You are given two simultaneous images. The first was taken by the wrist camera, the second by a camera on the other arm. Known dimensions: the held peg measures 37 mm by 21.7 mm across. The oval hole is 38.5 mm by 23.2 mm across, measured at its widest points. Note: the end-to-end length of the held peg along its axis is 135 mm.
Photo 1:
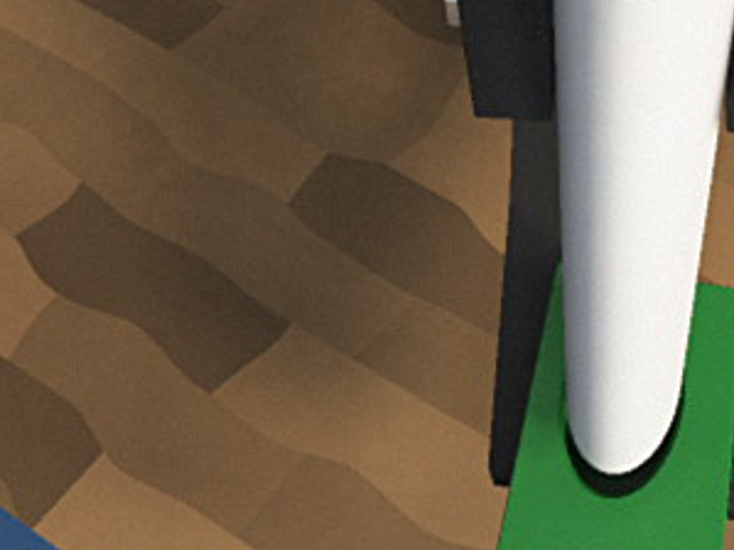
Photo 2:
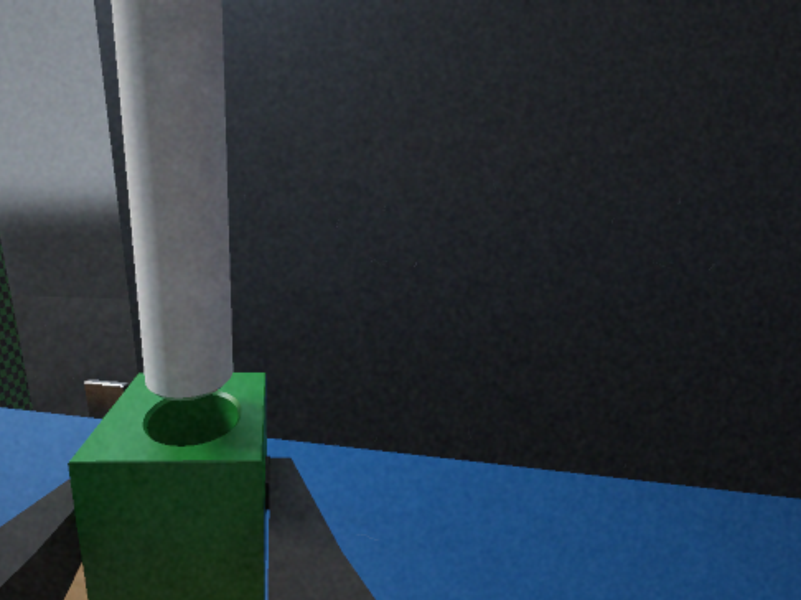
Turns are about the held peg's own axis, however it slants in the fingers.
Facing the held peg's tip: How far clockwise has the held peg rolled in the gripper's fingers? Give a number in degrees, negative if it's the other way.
-5
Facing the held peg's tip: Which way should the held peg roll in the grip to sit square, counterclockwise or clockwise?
Clockwise
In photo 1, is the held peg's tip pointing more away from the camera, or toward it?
Away
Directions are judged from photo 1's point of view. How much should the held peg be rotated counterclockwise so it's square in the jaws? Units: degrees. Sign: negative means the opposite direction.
+5
